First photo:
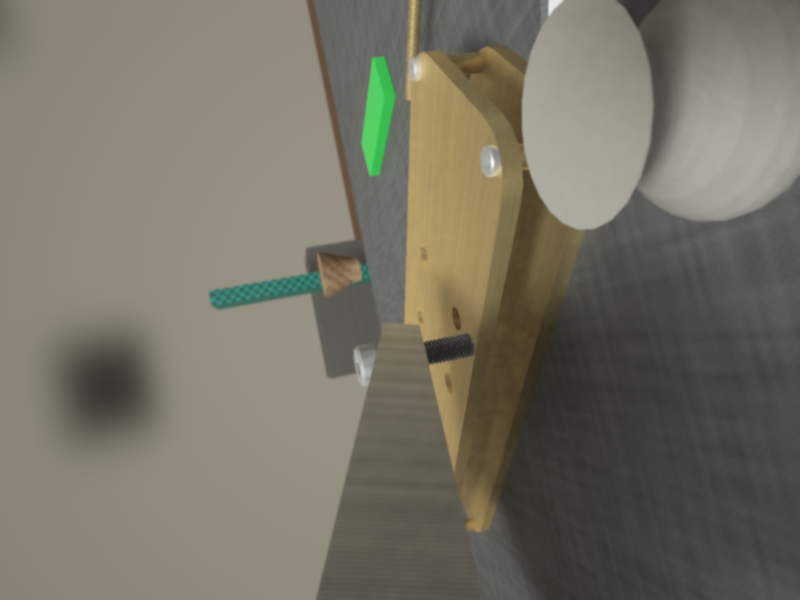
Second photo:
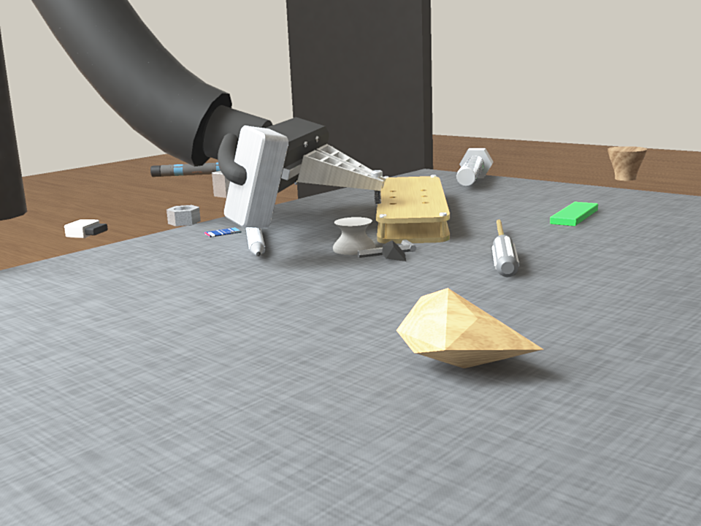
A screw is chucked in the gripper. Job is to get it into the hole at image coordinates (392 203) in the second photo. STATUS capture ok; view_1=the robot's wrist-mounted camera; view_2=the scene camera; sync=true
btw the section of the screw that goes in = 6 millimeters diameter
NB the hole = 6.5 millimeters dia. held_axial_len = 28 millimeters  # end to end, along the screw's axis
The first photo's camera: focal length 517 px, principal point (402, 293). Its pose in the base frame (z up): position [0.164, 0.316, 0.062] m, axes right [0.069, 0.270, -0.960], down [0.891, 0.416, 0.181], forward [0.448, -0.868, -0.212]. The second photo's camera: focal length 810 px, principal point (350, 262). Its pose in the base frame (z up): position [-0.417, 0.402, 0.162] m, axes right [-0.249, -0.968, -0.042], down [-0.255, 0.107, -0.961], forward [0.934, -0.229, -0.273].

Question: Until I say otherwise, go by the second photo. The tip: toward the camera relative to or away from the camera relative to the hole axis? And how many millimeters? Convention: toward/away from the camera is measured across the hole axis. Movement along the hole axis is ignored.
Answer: toward, 4 mm
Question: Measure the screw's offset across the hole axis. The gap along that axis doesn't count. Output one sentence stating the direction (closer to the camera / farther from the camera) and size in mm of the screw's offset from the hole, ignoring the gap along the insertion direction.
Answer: The screw is 4 mm closer to the camera.
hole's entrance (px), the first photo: (456, 318)
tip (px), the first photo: (470, 344)
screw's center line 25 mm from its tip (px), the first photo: (369, 364)
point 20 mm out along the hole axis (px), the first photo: (383, 333)
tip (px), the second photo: (378, 203)
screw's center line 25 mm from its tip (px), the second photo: (376, 174)
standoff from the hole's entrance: 1 mm
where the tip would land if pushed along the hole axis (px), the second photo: (378, 205)
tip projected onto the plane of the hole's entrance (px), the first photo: (476, 343)
